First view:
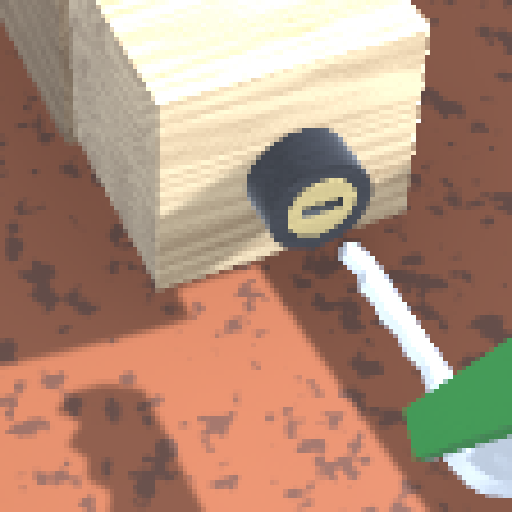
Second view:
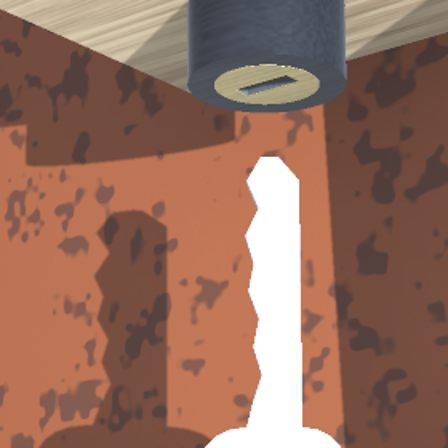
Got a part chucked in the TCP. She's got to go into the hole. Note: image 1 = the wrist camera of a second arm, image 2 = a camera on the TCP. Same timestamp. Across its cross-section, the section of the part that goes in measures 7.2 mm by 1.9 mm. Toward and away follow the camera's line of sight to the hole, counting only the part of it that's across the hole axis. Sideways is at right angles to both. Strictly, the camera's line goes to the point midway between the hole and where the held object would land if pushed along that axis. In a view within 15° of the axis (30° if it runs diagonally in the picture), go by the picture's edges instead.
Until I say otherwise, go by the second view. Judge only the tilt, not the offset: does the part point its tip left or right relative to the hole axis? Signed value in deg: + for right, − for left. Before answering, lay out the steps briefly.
Tip at (269, 159)
30 mm back along its center line: (271, 398)
If it were straight, that would be at (271, 398)
The difference has a component of 0.0 px right
At about 8.21 px/mm, that's 0.0 / 8.21 = 0.0 mm
Its tail end leans asin(0.0 / 30) = 0° that way
Answer: 0

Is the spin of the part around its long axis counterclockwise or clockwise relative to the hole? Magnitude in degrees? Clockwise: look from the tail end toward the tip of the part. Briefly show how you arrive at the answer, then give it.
Across its tip, its midline runs from (260, 159) to (278, 159)
Matched to the hole, that would run from (262, 161) to (276, 157)
So it's rolled about 36° clockwise
Answer: Clockwise, 36 degrees

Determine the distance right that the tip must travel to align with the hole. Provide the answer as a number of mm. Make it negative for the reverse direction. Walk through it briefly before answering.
Tip at (269, 159), hole at (266, 85)
Gap along the axis ≈ 9.5 mm
Pushed straight in, it lands at (268, 85)
Its miss has a component of 1.8 px right
Scale that way ≈ 7.96 px/mm
Offset = 1.8 / 7.96 = 0.2 mm
Answer: -0.2

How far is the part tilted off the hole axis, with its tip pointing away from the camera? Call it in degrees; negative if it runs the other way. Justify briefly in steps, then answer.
If it were straight, the part would be seen about 72° from end-on
It's seen about 72° from end-on
Its tail end leans 72 - 72 = 0°
Answer: 0

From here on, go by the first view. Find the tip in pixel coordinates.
(347, 246)

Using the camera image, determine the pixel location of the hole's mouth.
(321, 207)

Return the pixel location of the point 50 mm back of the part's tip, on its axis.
(505, 480)

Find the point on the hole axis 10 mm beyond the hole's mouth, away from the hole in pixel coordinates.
(348, 247)

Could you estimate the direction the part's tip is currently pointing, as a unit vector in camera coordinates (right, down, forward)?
[-0.39, -0.59, 0.71]

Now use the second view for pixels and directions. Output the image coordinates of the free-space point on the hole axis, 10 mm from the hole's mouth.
(267, 162)

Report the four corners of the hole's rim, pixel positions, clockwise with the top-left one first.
(235, 89), (286, 74), (298, 81), (248, 95)

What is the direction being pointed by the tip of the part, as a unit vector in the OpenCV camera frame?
[-0.01, -0.99, 0.12]

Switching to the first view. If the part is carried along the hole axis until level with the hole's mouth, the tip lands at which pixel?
(322, 208)
